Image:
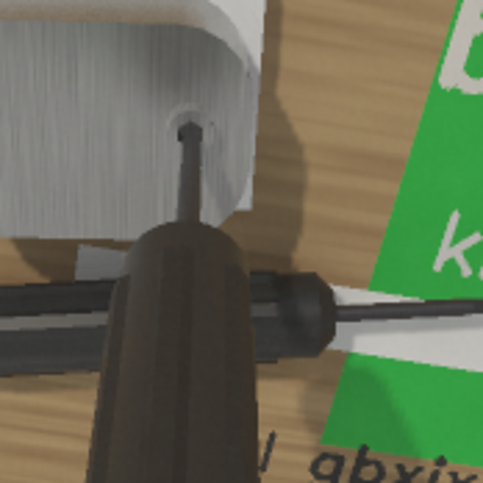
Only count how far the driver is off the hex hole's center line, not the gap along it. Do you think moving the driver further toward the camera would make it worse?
No

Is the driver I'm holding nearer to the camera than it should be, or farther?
It's farther than it should be.

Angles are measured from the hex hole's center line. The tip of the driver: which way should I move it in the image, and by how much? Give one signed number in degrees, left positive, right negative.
2°

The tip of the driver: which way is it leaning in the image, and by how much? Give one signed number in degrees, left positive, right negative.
-2°

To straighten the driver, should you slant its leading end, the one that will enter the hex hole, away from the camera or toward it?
away
